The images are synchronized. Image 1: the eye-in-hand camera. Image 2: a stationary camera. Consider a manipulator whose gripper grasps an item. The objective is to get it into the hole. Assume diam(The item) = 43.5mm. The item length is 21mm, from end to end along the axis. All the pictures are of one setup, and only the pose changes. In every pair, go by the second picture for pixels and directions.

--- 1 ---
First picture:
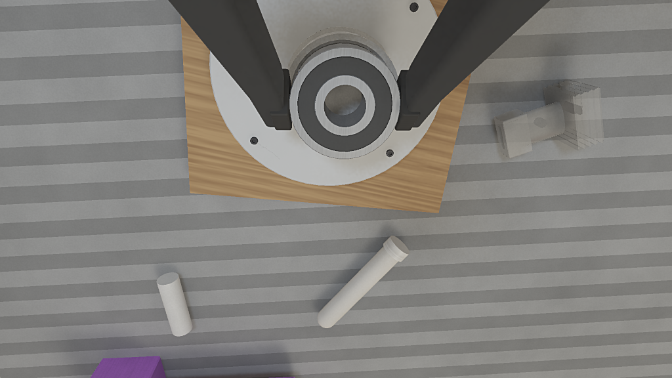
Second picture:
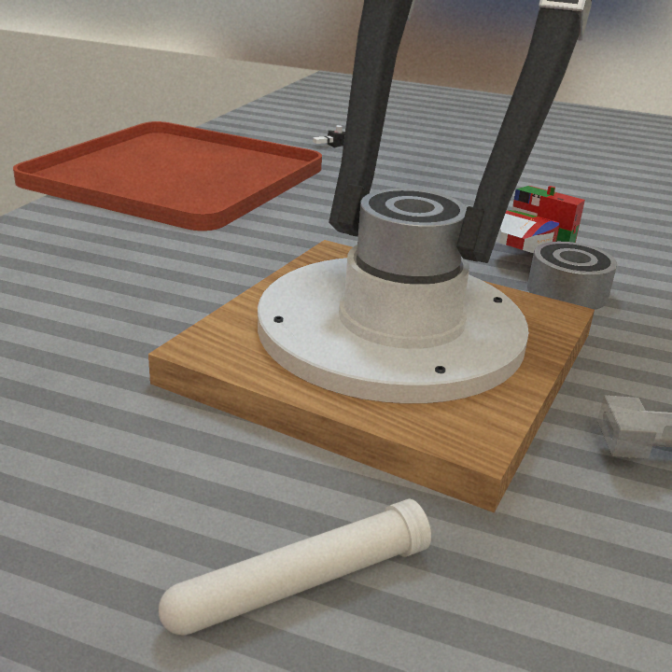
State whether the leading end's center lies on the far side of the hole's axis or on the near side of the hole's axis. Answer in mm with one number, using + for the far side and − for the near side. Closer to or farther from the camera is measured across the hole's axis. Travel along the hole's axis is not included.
0.0
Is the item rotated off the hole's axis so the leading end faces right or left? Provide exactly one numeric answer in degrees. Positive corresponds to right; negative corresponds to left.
0.0
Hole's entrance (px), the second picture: (408, 260)
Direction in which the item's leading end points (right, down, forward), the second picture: [-0.06, 0.87, 0.48]

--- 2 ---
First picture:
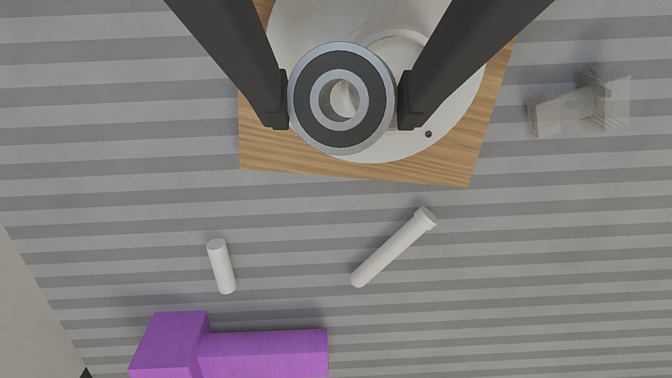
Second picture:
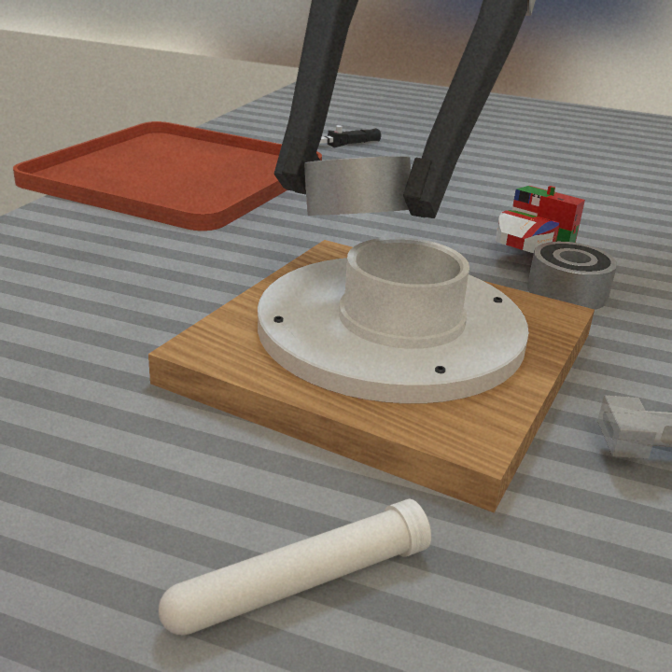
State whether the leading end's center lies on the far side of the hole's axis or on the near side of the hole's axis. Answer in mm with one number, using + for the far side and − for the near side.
6.1
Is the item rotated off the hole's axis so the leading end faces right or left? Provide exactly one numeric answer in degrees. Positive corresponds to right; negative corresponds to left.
8.0
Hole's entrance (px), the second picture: (408, 260)
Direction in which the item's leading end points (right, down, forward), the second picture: [0.06, 0.98, 0.17]

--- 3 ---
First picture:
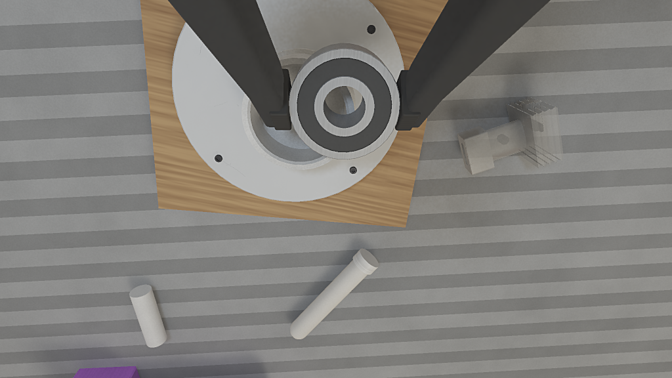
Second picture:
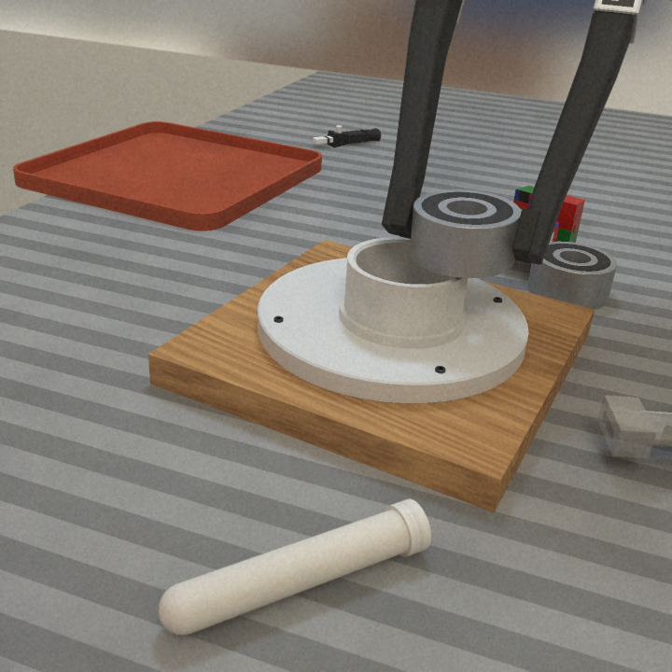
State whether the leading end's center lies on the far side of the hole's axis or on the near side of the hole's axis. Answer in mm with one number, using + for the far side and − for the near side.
5.1
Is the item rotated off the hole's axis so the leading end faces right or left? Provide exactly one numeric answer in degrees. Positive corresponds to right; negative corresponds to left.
1.9
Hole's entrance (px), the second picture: (408, 260)
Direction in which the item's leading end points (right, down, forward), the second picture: [-0.02, 0.87, 0.50]

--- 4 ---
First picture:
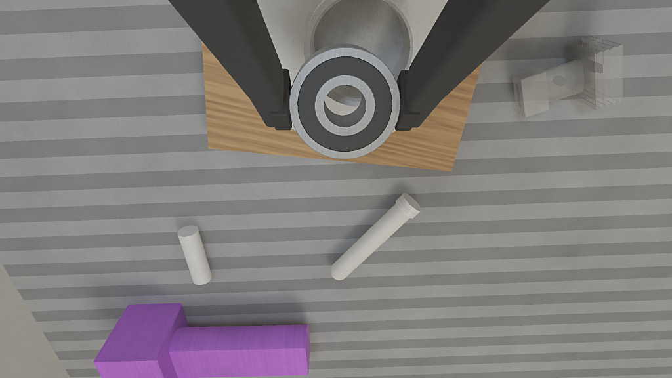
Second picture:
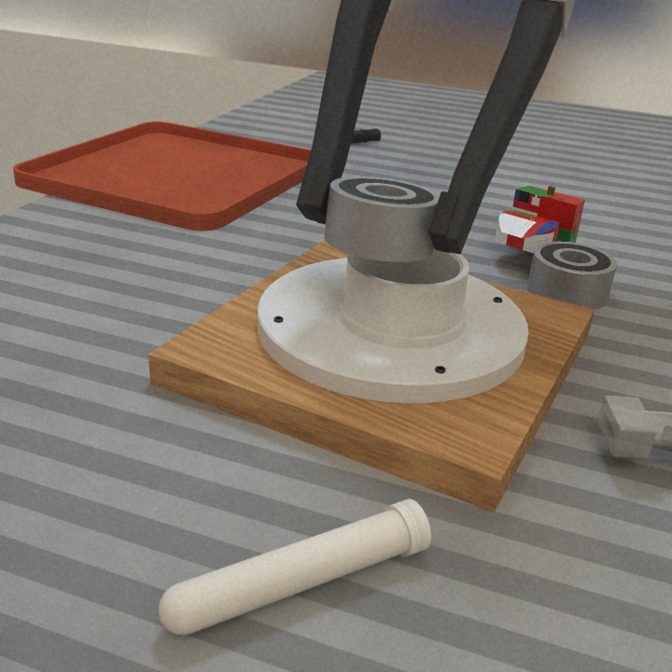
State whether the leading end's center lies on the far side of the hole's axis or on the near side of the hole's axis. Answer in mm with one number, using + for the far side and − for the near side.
-13.9
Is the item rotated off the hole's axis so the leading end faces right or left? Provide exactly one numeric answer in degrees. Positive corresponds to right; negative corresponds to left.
-2.9
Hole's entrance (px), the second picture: (408, 260)
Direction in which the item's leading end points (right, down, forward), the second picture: [-0.12, 0.91, 0.41]

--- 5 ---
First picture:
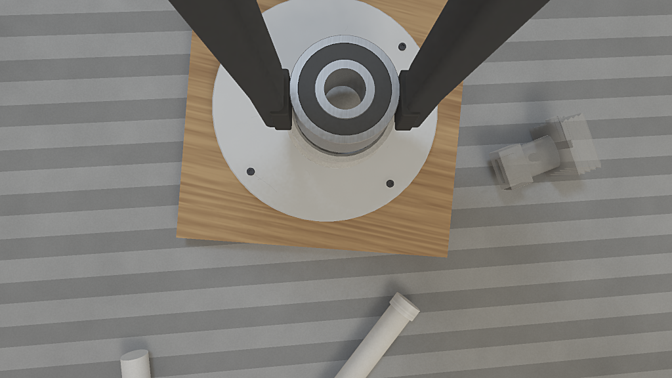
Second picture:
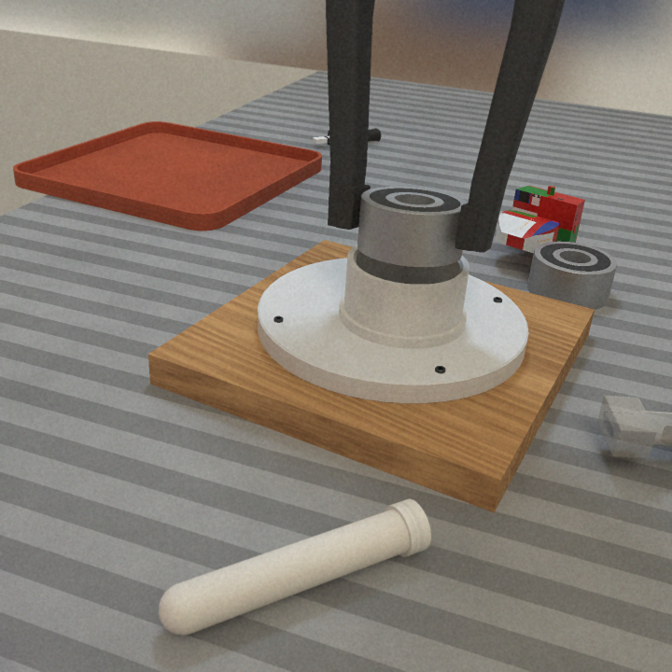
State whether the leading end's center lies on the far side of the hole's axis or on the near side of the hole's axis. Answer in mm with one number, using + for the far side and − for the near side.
0.0
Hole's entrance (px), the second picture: (408, 260)
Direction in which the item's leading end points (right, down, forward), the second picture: [-0.07, 0.91, 0.41]

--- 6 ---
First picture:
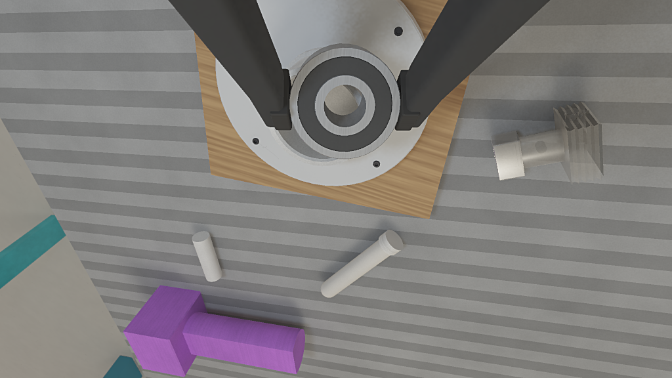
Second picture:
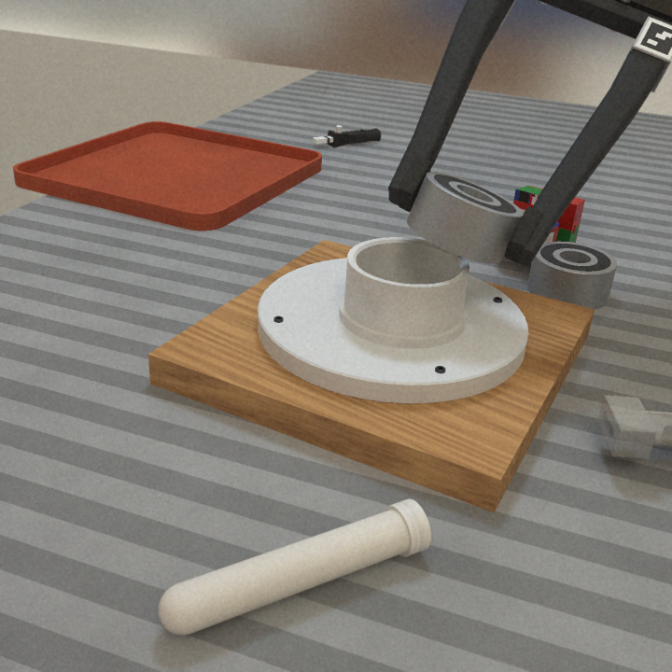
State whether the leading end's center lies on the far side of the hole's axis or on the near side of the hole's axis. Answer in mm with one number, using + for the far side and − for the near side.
11.4
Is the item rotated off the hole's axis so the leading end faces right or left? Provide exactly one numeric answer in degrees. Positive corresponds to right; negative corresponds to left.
-16.3
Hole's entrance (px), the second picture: (408, 260)
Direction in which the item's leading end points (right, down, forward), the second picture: [-0.35, 0.85, 0.40]
